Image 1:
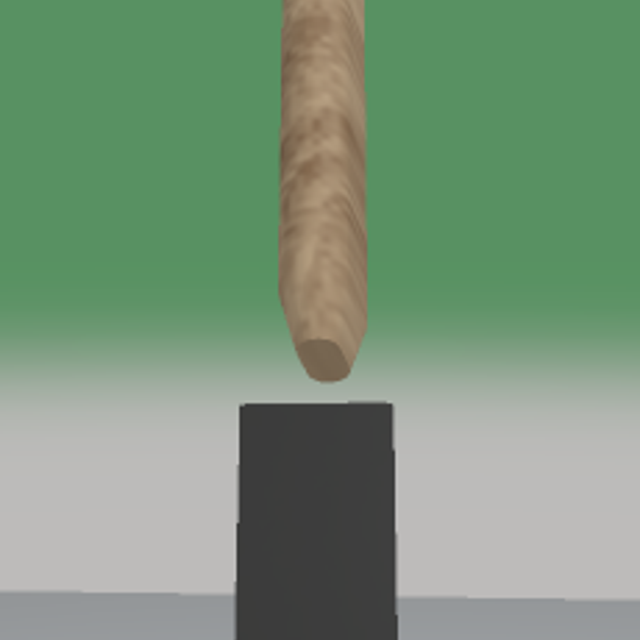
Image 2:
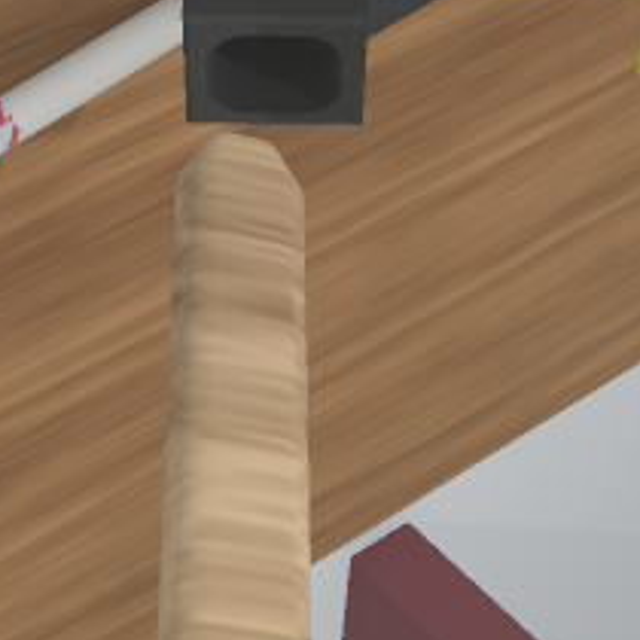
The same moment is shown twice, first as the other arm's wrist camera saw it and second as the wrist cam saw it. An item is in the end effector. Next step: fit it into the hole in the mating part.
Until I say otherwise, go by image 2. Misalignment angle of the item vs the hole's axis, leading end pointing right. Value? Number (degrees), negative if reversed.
0
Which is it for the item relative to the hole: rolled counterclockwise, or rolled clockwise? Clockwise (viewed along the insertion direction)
Clockwise
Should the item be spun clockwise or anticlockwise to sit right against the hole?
anticlockwise
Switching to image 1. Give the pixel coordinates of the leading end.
[323, 361]
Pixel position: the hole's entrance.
[318, 455]
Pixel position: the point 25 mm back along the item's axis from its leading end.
[323, 64]
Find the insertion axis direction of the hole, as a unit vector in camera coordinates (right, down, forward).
[0.00, 0.93, -0.36]
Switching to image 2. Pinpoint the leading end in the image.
[240, 153]
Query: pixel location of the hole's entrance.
[275, 75]
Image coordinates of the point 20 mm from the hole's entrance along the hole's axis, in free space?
[275, 276]
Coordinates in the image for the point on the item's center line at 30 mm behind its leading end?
[236, 498]
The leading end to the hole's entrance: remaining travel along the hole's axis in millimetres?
8.5 mm
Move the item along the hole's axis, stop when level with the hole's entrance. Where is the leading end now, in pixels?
[241, 72]
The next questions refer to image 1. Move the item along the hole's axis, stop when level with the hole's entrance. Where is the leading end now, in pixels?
[323, 474]
